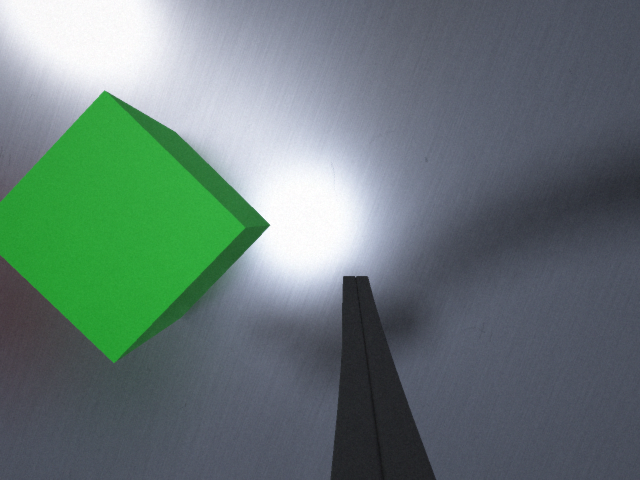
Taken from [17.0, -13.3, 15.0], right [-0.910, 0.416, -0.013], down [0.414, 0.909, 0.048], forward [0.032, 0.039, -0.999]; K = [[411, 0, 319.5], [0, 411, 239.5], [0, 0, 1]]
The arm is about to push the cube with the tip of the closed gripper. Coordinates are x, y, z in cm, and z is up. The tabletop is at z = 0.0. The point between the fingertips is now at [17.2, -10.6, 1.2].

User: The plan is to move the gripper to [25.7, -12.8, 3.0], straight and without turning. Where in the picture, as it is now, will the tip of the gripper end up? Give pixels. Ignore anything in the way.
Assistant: [69, 355]

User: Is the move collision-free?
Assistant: No

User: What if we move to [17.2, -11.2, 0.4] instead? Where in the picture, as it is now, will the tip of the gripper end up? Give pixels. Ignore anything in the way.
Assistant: [346, 276]

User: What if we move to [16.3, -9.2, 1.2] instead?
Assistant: [395, 321]
